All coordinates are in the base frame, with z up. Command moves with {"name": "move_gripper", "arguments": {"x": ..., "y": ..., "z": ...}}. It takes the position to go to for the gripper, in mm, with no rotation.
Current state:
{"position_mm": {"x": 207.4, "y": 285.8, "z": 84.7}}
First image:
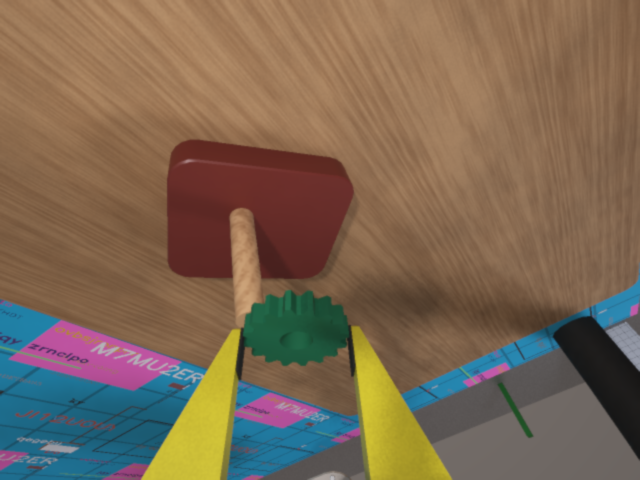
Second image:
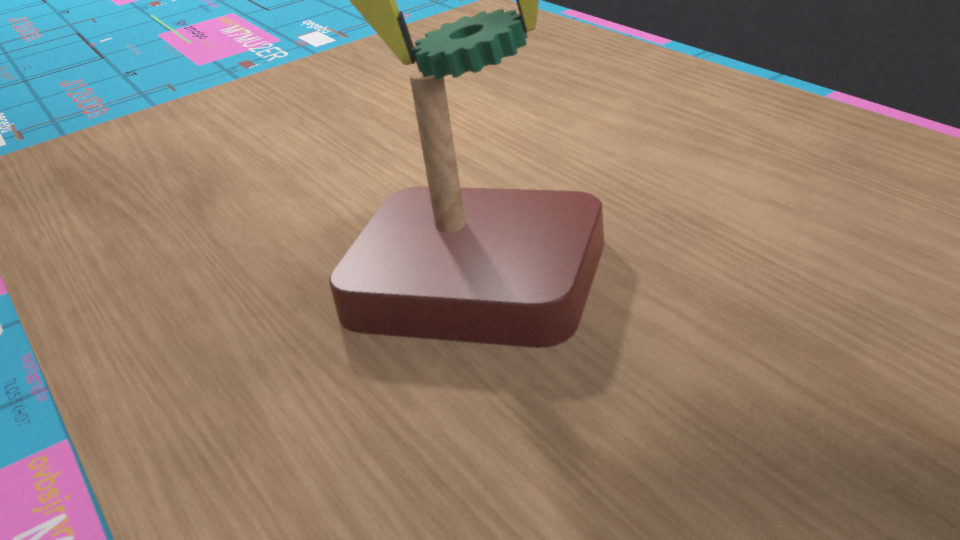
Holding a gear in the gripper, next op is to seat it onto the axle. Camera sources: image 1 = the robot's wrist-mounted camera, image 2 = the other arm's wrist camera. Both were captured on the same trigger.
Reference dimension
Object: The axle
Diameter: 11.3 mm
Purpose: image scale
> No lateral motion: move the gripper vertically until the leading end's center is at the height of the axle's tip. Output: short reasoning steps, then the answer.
Now at {"x": 207.4, "y": 285.8, "z": 84.7}
Move by {"x": 0.0, "y": 0.0, "z": -4.3}
x: 207.4 + 0.0 = 207.4
y: 285.8 + 0.0 = 285.8
z: 84.7 - 4.3 = 80.4
So: {"name": "move_gripper", "arguments": {"x": 207.4, "y": 285.8, "z": 80.4}}
